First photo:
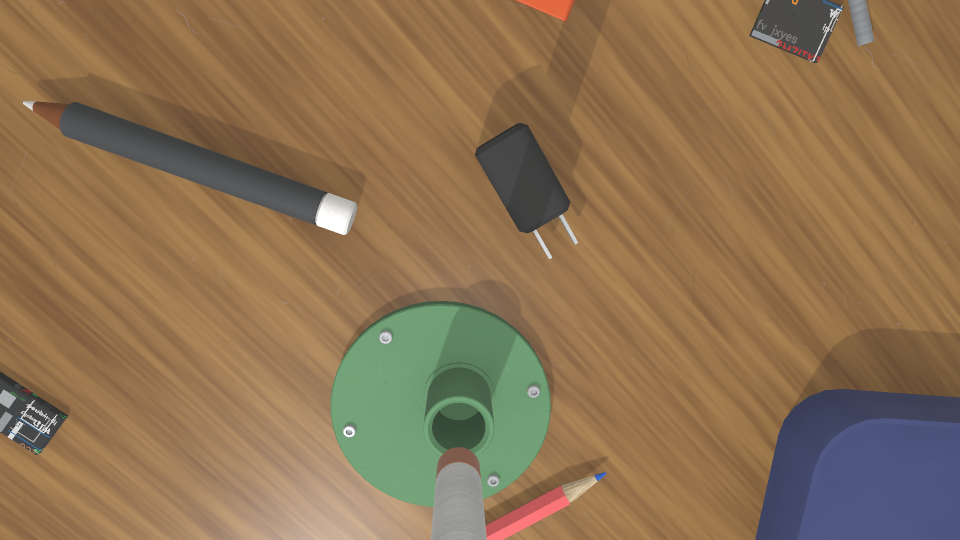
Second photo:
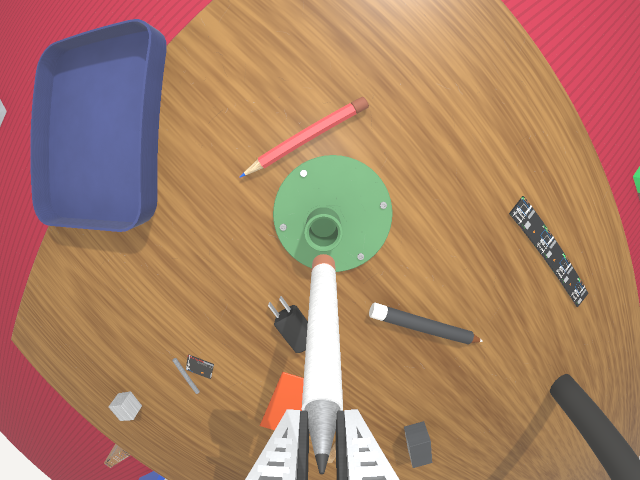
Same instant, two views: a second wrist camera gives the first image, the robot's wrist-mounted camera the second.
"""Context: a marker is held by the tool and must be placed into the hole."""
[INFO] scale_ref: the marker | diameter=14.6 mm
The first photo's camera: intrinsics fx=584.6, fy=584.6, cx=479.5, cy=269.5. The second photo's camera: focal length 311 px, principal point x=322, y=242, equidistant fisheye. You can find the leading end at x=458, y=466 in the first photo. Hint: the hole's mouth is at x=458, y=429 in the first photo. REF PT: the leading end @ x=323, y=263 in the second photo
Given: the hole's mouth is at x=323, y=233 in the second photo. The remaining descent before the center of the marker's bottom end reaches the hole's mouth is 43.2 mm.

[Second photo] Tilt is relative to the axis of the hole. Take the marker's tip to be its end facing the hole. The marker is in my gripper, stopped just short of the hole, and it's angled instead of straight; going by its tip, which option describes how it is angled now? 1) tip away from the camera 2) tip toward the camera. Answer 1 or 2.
2
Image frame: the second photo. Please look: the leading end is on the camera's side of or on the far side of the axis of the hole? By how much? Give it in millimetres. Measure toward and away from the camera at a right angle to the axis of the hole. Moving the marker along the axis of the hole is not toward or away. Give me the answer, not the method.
Far side, 9.1 mm
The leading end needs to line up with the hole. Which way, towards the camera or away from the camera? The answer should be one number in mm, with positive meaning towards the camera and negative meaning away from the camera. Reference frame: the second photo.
9.1
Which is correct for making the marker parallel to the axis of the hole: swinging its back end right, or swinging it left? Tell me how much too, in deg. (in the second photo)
Right, 0.6°
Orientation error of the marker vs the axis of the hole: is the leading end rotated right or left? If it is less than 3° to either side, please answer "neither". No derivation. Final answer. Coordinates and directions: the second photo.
neither
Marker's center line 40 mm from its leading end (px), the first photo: x=458, y=528
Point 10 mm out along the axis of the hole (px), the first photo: x=458, y=441
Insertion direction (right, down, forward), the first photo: [-0.03, -0.22, 0.97]
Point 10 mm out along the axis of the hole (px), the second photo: x=323, y=236
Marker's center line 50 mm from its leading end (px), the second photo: x=323, y=310
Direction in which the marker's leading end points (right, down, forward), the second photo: [0.01, -0.41, 0.91]
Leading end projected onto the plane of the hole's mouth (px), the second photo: x=323, y=244
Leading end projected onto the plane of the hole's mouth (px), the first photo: x=458, y=409
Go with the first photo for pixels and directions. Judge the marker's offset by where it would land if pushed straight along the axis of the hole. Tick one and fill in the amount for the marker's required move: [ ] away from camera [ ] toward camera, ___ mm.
Away from camera, 9.1 mm
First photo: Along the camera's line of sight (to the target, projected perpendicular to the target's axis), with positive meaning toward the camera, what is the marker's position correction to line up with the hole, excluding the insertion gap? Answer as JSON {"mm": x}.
{"mm": -9.1}
